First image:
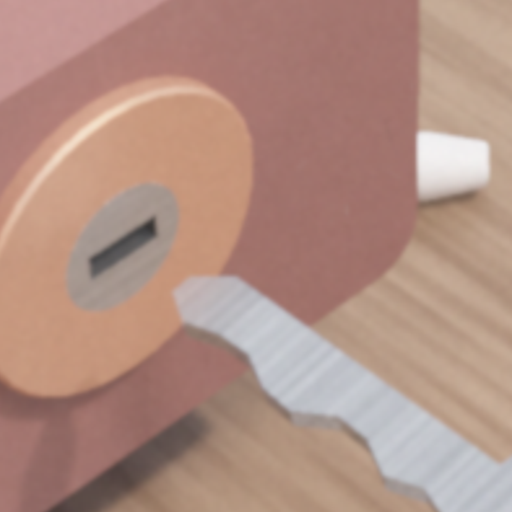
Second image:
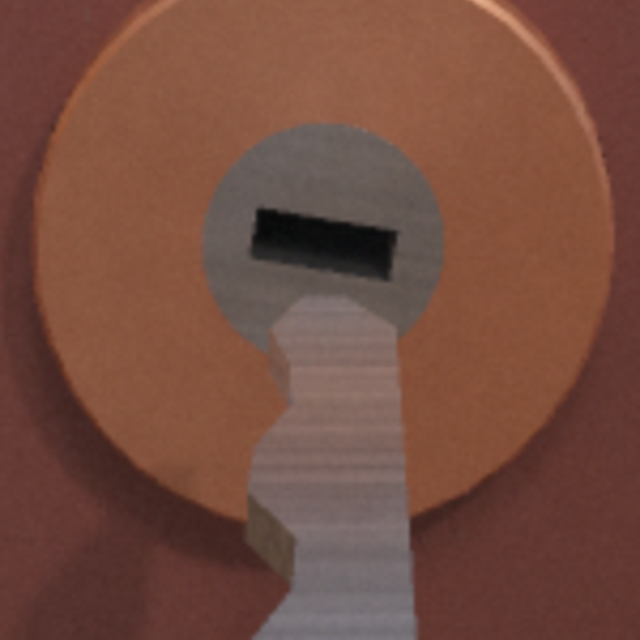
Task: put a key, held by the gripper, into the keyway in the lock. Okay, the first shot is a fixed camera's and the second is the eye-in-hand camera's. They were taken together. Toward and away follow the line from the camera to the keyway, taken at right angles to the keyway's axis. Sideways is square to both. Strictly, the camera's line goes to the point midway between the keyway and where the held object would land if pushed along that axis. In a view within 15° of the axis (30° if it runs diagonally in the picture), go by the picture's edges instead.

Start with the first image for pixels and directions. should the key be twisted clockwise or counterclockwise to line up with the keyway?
clockwise
